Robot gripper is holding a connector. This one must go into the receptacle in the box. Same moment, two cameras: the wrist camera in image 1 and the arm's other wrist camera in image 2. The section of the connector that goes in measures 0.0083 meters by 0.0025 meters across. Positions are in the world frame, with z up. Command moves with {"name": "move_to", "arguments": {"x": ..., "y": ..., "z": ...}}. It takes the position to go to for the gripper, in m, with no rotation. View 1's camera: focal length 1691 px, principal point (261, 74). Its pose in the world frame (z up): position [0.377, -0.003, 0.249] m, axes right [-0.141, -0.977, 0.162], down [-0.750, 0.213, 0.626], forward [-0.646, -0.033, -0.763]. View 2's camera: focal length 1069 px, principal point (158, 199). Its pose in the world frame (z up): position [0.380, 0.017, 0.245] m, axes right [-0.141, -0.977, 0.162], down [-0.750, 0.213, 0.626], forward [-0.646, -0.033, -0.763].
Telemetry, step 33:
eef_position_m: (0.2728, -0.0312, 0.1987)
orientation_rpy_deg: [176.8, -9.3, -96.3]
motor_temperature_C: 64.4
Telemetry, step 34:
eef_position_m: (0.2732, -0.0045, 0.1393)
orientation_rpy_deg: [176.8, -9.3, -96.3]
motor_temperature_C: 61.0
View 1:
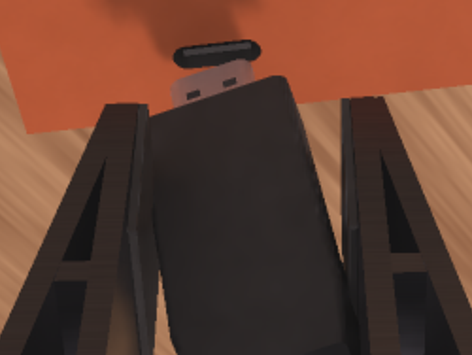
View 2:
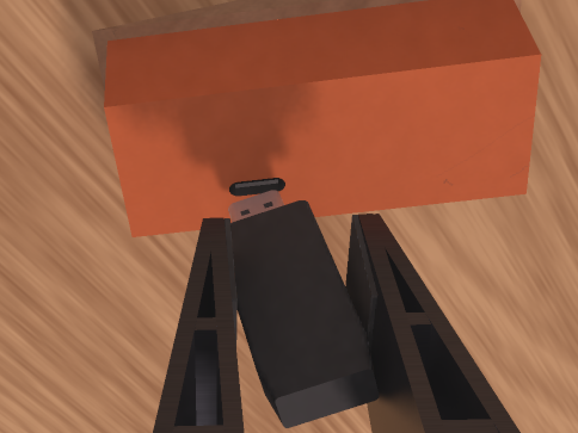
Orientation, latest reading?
[176.8, -9.3, -96.3]

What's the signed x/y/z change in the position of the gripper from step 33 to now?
(0.0004, 0.0267, -0.0594)

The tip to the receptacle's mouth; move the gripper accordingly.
{"name": "move_to", "arguments": {"x": 0.2745, "y": -0.0056, "z": 0.1376}}
